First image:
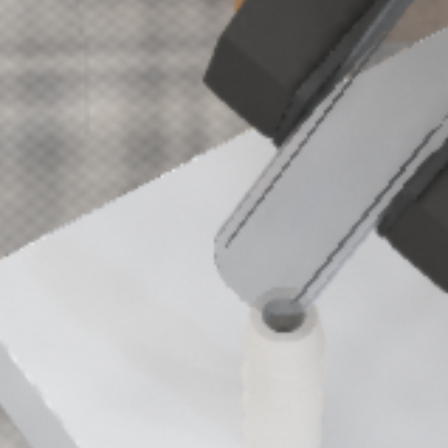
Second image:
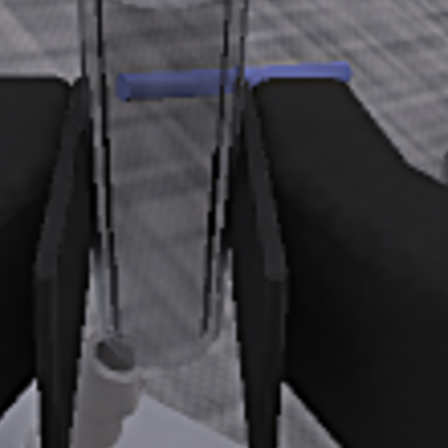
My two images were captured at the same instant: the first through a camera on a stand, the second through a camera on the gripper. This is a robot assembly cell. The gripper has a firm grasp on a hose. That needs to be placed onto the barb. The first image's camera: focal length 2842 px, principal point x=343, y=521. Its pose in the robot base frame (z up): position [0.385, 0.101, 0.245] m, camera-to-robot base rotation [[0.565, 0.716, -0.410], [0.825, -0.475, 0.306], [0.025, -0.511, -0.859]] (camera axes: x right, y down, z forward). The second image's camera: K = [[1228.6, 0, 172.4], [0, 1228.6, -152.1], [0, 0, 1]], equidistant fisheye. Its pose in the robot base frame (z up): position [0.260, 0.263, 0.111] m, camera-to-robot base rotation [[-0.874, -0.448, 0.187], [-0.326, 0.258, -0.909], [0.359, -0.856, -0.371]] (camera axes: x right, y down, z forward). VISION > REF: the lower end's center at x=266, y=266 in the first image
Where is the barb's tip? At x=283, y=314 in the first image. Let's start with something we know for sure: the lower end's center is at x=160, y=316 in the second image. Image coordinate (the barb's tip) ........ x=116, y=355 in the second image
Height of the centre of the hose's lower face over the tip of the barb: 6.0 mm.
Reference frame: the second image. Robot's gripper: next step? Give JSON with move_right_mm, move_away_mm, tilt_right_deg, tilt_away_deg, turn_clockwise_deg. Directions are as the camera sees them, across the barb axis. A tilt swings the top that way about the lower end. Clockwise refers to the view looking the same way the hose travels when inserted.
{"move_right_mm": -1.8, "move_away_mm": -0.6, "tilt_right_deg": 14, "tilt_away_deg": 21, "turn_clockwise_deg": 0}
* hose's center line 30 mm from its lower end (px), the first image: x=424, y=64
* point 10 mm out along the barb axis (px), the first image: x=284, y=249
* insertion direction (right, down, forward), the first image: [-0.02, 0.51, 0.86]
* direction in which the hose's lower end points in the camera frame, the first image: [-0.45, 0.47, 0.76]
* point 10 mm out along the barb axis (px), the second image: x=156, y=280
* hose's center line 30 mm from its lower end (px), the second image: x=162, y=94
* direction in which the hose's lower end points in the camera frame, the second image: [-0.01, 0.78, 0.62]
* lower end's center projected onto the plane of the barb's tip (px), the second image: x=136, y=360
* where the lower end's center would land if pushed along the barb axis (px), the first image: x=266, y=305

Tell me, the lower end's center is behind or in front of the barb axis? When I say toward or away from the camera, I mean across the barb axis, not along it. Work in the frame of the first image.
behind

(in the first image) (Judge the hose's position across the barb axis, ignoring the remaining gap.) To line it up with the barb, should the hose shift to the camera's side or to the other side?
the camera's side

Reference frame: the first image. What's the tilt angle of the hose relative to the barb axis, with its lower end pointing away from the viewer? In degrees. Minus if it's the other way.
-1

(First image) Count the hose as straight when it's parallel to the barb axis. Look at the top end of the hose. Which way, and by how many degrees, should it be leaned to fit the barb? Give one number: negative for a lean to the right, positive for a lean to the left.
+25°

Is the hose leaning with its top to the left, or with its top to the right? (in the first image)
Top to the right
